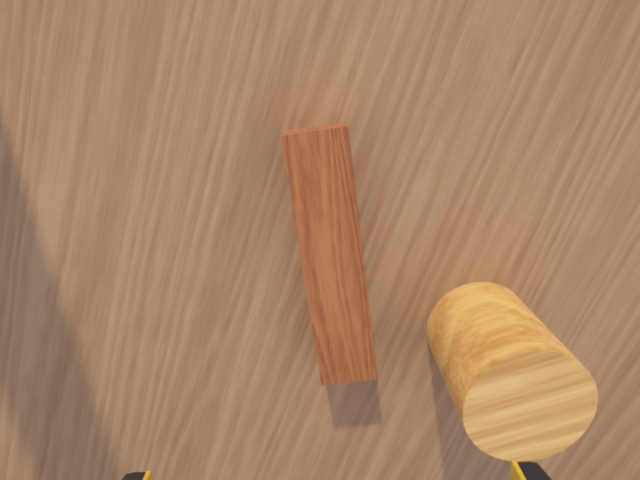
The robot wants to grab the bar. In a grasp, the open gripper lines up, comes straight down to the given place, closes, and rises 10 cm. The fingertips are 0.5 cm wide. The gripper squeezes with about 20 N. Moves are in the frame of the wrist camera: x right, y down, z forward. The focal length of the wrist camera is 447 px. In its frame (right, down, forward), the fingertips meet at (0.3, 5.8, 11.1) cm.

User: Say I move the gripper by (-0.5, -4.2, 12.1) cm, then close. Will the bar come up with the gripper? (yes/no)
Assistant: yes
